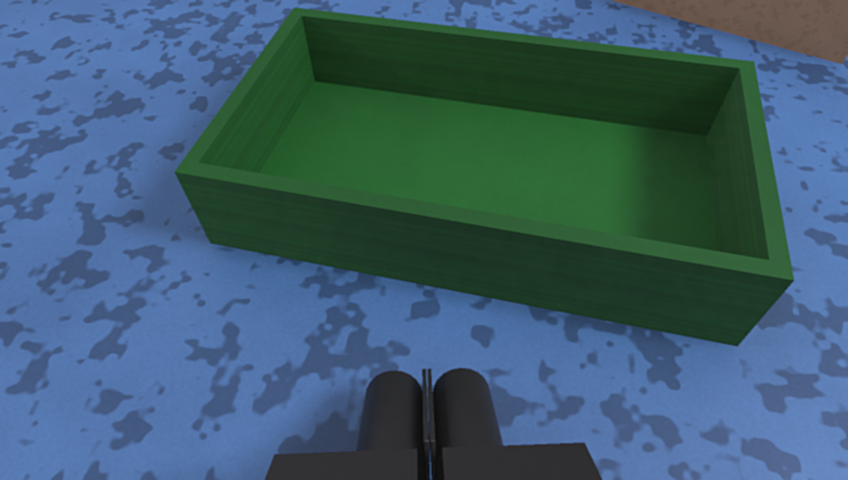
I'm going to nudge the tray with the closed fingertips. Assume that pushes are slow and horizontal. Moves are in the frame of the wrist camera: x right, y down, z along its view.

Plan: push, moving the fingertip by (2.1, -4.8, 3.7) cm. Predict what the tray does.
It slides, and turns counterclockwise by about 20° (seen from above).

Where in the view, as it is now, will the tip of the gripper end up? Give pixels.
(506, 180)

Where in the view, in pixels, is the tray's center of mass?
(482, 163)

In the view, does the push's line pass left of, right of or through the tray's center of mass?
Right of it
